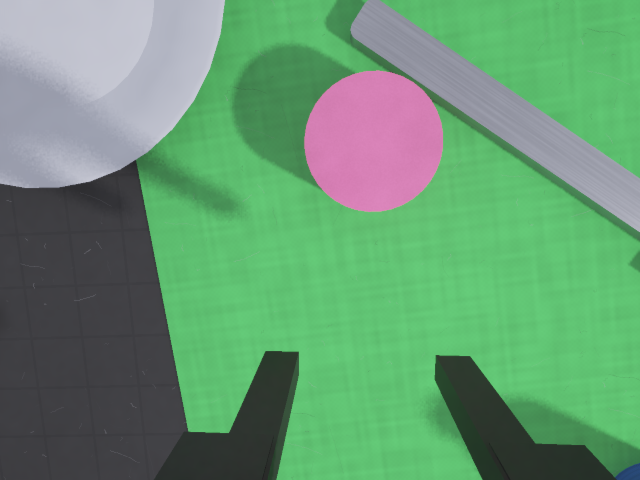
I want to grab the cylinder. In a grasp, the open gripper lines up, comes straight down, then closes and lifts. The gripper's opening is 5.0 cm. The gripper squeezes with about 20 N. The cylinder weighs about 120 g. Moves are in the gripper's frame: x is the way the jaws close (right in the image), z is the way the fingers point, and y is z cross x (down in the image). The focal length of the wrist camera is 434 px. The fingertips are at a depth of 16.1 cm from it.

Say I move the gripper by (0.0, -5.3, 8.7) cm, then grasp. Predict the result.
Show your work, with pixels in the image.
Open fingertips: (314, 206) and (405, 207)
Their height above the table: 0.8 cm
Way in: clear.
The fingers overlap it by 3.3 cm from their tips.
They only catch its edge, so the first finger pushes it aside.
Answer: A finger catches its edge, and pushes it aside.
